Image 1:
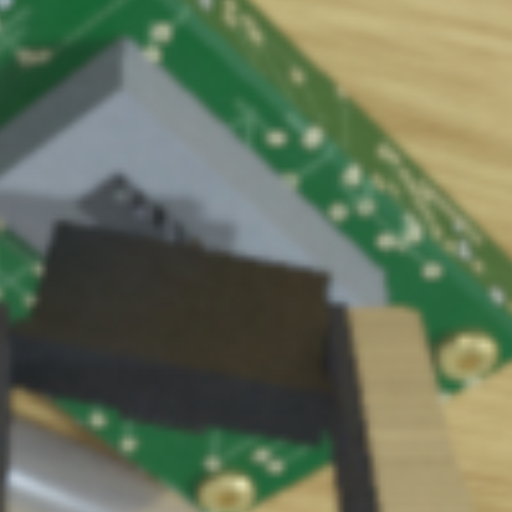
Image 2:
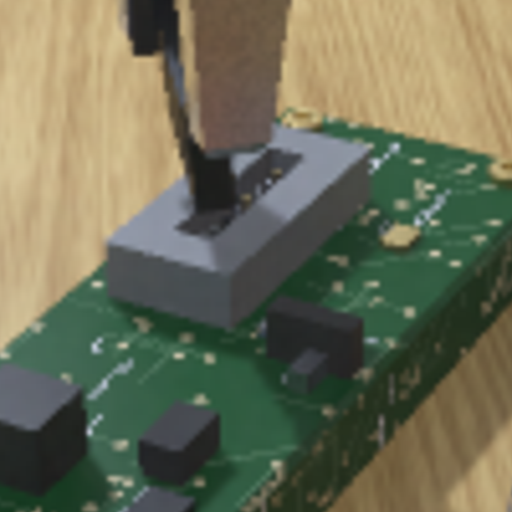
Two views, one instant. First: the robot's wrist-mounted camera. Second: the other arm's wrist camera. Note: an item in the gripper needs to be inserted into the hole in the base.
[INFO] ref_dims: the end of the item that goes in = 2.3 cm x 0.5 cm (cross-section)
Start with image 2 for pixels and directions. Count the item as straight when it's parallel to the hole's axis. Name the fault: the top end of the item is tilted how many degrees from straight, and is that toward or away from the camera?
7 degrees toward the camera

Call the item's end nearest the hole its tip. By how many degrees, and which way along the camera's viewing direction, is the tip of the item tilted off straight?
7° away from the camera

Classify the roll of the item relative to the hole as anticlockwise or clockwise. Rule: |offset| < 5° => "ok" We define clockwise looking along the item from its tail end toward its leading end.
Anticlockwise

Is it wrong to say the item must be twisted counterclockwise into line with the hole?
Yes

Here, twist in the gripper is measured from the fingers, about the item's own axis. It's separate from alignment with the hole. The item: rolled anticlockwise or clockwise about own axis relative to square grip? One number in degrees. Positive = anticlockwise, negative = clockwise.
-8
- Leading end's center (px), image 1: (189, 267)
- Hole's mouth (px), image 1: (188, 265)
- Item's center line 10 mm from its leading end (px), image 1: (176, 342)
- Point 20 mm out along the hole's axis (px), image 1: (186, 436)
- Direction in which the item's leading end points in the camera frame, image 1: [0.14, -0.58, 0.80]
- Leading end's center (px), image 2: (201, 157)
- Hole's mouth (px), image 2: (241, 192)
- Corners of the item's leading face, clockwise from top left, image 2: (167, 109), (207, 102), (238, 208), (196, 216)
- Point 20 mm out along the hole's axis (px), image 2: (238, 41)
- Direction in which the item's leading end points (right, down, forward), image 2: [0.00, 0.74, 0.68]
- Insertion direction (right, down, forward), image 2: [-0.05, 0.82, 0.58]
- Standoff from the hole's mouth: 5.6 mm
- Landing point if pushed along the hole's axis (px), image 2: (203, 198)
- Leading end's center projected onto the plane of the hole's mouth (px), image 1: (189, 222)
